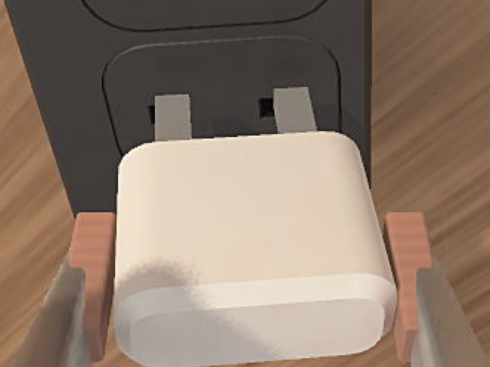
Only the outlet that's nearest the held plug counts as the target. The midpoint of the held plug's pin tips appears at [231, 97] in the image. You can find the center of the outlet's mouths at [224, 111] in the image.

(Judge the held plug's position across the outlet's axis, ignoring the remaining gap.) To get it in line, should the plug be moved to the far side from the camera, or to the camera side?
To the far side from the camera, 9.3 mm.
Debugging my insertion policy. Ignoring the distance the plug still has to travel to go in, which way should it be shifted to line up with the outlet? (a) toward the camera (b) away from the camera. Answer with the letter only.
b
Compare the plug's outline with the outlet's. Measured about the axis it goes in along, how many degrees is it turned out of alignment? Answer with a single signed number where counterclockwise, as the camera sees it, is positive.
-5 degrees
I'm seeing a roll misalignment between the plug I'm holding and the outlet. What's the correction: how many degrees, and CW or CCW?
5° CCW
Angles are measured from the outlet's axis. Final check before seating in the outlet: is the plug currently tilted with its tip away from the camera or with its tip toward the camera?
It is tilted with its tip 2° away from the camera.
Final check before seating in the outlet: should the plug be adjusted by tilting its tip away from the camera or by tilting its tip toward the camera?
It should be adjusted by tilting its tip 2° toward the camera.
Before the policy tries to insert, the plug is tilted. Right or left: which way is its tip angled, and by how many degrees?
Left, 5 degrees
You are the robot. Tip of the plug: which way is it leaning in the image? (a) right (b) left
b
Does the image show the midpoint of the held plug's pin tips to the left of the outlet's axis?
no
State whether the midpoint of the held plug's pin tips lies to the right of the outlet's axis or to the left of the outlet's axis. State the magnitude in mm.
right, 1.2 mm
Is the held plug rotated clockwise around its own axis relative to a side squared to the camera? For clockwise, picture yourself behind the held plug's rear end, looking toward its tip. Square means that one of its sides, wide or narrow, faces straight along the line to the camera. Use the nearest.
yes
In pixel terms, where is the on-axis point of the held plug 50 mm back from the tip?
[257, 323]
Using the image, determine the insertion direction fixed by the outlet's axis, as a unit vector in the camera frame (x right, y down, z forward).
[0.00, -0.65, 0.76]
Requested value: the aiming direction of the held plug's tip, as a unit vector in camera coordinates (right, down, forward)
[-0.09, -0.62, 0.78]
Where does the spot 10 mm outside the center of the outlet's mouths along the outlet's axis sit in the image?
[223, 147]
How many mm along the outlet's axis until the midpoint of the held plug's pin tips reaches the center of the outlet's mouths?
6.1 mm
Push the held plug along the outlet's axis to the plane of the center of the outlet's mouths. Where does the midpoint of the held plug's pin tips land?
[231, 76]
